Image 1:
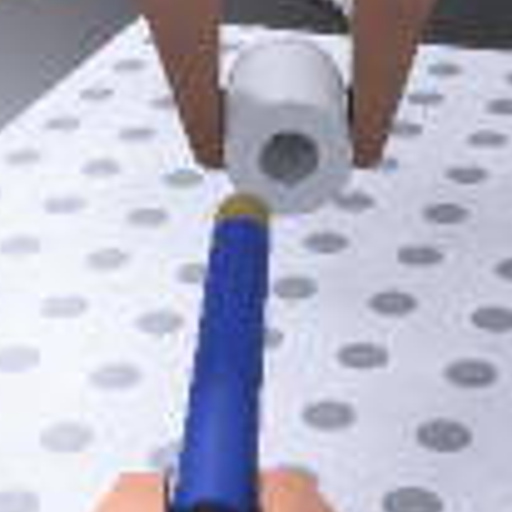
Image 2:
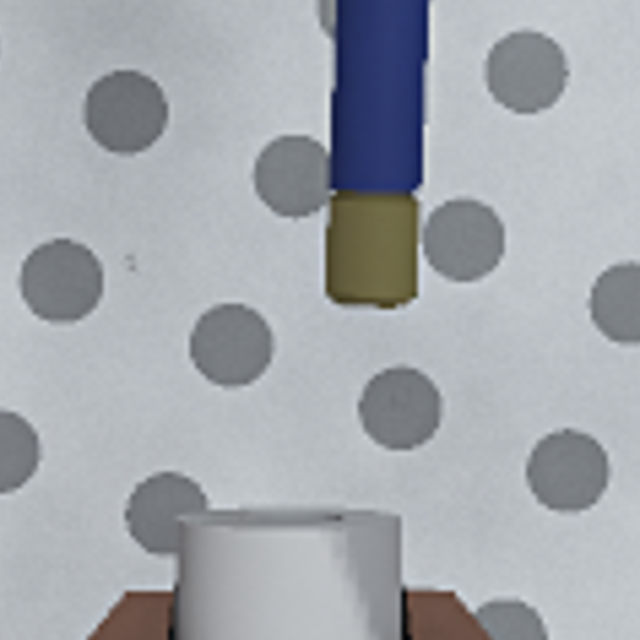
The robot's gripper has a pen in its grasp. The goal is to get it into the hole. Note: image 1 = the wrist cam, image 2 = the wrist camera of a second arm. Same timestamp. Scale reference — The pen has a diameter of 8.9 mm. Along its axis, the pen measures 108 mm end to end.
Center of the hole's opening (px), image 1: (289,159)
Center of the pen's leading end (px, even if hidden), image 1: (243,216)
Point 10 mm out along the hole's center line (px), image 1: (290,186)
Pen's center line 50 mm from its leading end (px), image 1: (228,361)
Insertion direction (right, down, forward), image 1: [0.00, -0.46, 0.89]
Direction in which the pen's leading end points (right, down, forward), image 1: [0.04, -0.37, 0.93]
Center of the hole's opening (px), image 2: (289,517)
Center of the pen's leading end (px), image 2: (369,304)
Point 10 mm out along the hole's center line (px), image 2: (289,412)
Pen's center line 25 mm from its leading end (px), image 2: (381,41)
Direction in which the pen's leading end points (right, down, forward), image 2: [-0.04, 1.00, 0.09]
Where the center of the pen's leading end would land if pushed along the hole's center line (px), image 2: (370,517)
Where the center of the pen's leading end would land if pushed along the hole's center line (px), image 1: (243,160)
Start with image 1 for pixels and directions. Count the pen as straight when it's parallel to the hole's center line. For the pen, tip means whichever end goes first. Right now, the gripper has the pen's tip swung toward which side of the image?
Right
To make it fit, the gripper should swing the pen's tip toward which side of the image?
Left
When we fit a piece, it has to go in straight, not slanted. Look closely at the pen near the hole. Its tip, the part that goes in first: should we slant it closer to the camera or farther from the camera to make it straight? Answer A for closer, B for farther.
A
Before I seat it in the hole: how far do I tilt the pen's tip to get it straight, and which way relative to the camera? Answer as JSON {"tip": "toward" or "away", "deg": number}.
{"tip": "toward", "deg": 6}
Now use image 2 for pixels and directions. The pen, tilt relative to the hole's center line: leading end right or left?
Left
